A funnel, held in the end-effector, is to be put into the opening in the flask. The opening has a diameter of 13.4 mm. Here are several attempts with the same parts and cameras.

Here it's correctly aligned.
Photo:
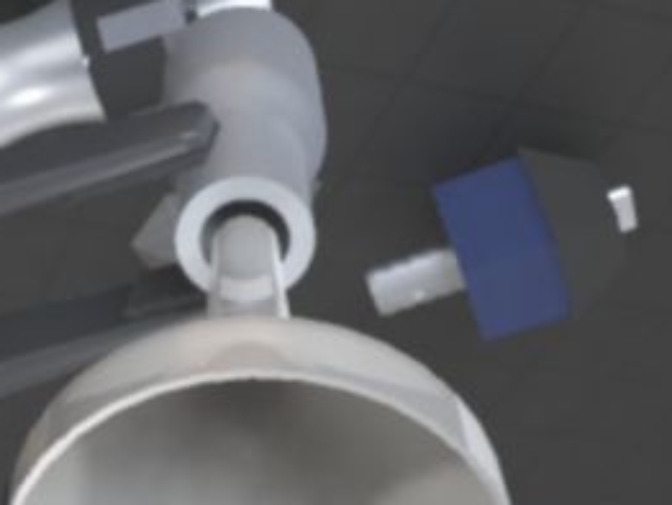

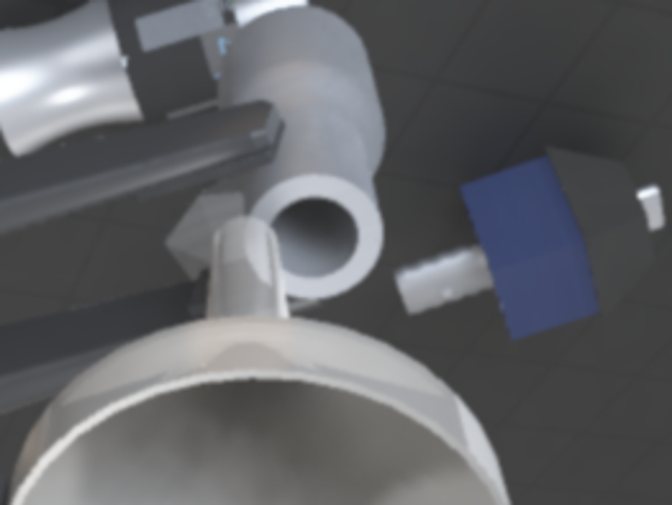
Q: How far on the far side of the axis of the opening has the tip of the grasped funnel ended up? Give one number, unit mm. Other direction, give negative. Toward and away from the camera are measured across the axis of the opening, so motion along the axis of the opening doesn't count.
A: -1.9
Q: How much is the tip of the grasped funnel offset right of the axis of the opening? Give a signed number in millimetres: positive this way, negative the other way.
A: -9.9
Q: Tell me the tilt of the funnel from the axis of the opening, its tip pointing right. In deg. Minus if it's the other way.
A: 0
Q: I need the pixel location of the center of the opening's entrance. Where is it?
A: (313, 237)

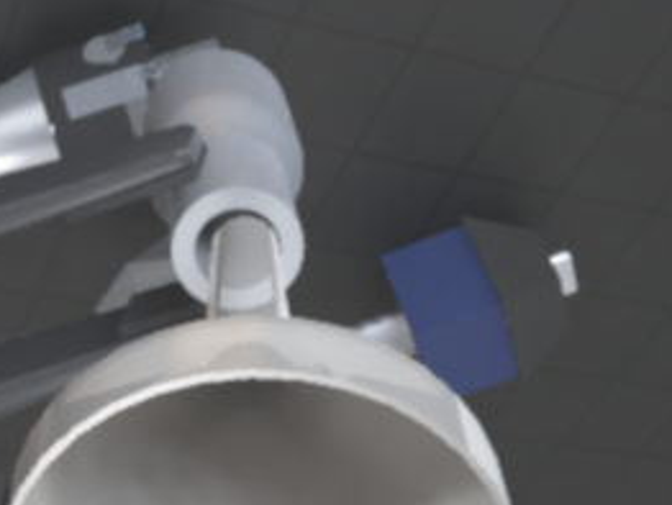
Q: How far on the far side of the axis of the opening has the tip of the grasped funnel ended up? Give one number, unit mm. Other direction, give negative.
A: -4.8
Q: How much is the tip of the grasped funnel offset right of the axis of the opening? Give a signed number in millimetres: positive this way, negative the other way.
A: +1.2
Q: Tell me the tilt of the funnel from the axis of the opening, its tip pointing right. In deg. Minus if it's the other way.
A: +4
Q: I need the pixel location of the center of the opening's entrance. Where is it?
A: (237, 249)

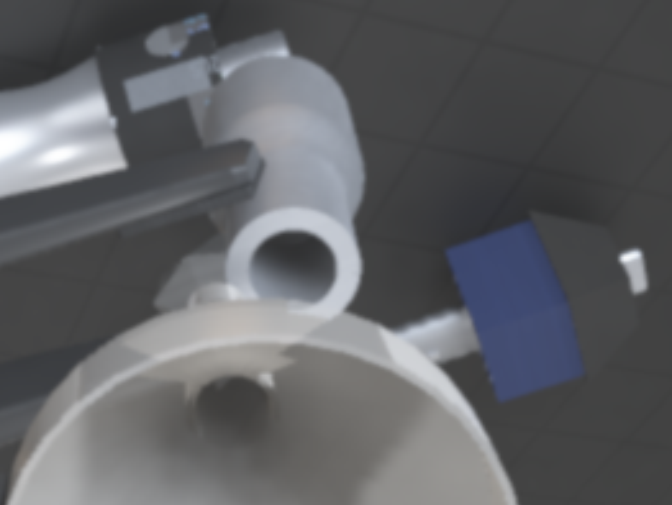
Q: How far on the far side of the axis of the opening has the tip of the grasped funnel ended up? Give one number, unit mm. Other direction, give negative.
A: +3.2
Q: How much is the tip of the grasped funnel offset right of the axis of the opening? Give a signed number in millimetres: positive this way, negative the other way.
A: -11.6
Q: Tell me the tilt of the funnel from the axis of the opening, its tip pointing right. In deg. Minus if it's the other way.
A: -3
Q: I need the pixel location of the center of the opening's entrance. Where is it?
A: (292, 270)

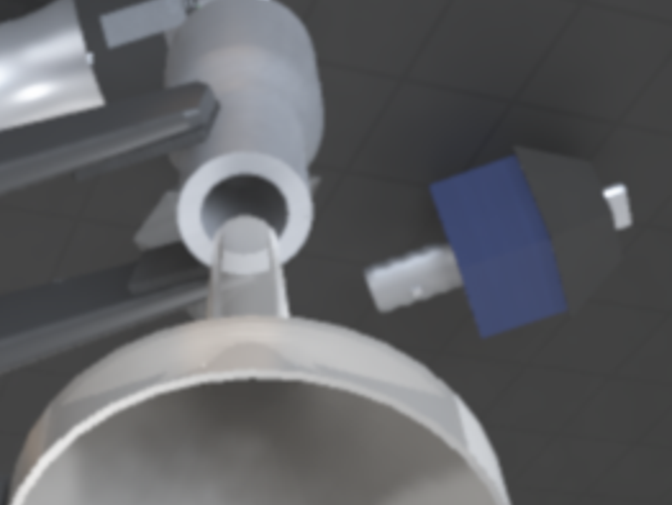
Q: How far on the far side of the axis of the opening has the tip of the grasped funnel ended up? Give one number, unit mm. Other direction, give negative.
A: +0.4
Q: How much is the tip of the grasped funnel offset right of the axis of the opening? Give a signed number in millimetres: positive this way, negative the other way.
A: 0.0
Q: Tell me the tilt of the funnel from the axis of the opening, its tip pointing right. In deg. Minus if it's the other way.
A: 0
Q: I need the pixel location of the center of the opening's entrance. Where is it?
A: (244, 214)
